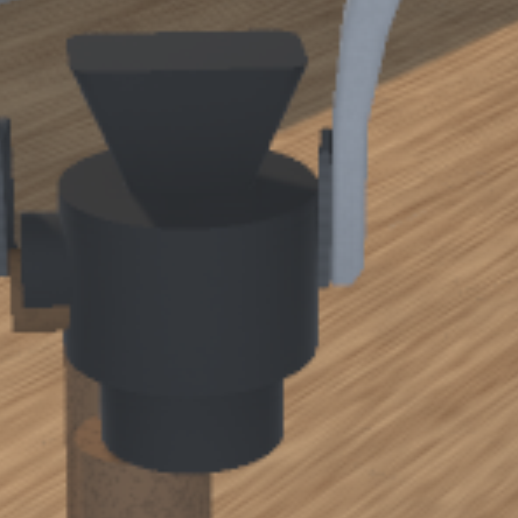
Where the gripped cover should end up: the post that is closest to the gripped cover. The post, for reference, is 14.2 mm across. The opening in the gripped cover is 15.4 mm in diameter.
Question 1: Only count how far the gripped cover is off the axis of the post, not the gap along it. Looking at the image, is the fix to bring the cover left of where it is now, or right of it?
The fix is to bring it left.

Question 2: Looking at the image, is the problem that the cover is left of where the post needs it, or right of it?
It's right of it.

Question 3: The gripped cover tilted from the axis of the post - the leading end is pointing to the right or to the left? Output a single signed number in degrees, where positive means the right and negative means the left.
1

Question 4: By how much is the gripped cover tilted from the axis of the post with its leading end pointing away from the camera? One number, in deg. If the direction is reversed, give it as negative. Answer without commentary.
1
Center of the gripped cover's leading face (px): (193, 434)
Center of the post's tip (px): (143, 435)
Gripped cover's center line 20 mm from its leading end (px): (190, 255)
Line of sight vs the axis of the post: 65 degrees
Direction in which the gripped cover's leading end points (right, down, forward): [-0.04, 0.91, 0.41]
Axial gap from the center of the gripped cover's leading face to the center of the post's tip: 0.4 mm
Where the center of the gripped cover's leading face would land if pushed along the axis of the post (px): (193, 437)
